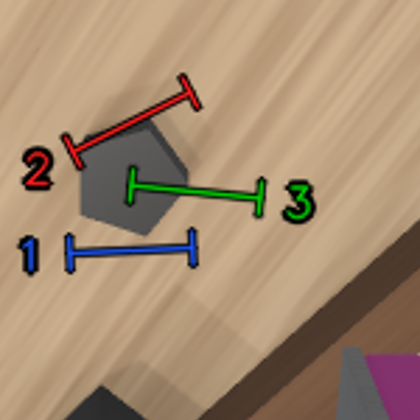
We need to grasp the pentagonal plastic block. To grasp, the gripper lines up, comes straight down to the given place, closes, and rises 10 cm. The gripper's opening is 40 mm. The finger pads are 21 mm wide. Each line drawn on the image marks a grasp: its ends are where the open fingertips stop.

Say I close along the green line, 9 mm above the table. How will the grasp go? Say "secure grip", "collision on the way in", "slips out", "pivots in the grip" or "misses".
collision on the way in
